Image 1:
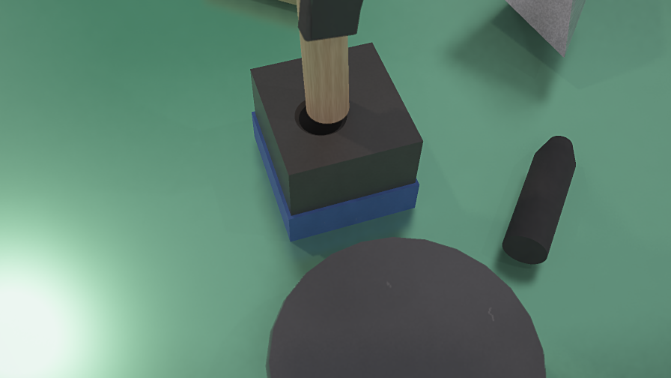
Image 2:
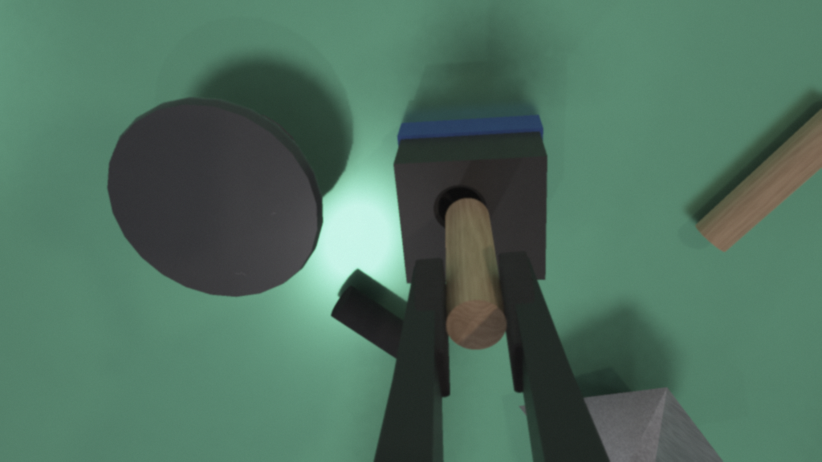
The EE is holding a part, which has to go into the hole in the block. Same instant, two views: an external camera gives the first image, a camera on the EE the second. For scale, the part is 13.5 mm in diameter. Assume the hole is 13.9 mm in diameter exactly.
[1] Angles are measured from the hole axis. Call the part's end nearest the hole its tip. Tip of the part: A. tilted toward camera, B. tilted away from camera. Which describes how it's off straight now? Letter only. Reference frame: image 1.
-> A

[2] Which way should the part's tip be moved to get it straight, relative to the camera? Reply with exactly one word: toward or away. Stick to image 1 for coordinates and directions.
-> away

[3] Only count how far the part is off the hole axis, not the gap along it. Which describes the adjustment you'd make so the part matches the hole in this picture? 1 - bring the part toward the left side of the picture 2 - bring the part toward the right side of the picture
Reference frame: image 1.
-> 1

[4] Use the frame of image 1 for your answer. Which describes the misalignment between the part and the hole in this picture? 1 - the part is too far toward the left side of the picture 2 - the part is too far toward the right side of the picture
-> 2

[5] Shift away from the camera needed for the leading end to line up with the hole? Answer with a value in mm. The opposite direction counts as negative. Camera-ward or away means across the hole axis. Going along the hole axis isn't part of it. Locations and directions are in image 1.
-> -2.9

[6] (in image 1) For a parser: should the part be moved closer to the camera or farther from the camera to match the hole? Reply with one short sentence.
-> It should be moved closer to the camera.

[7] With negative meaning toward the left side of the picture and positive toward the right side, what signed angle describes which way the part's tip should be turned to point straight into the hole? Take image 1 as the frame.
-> -3°
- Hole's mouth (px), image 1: (320, 115)
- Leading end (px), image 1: (327, 107)
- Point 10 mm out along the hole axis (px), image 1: (320, 93)
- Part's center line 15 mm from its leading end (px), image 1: (325, 72)
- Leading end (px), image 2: (467, 218)
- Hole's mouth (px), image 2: (460, 209)
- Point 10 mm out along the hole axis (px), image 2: (459, 224)
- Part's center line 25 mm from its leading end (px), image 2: (470, 257)
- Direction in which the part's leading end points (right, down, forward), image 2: [0.05, -0.43, 0.90]
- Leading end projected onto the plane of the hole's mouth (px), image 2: (467, 217)
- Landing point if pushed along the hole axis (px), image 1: (327, 108)

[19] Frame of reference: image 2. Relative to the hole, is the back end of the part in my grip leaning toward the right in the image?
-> Yes

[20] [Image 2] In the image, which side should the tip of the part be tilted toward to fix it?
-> Right

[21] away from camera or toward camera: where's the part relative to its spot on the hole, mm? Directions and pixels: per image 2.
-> away from camera, 2.8 mm

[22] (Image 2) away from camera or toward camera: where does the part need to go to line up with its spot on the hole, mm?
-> toward camera, 2.8 mm
